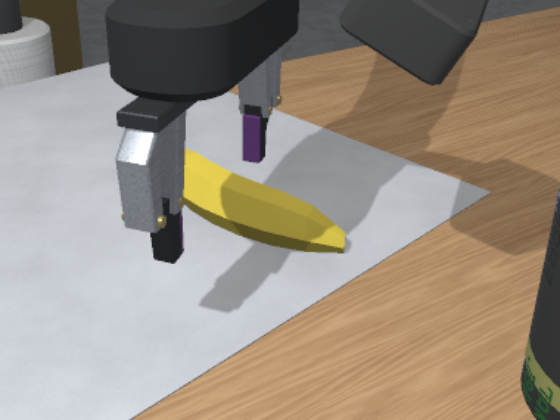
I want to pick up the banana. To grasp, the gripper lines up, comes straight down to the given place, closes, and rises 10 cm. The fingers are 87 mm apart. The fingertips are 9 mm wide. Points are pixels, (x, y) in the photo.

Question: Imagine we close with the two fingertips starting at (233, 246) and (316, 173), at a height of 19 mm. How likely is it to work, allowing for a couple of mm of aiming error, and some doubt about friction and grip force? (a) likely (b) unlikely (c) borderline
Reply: c
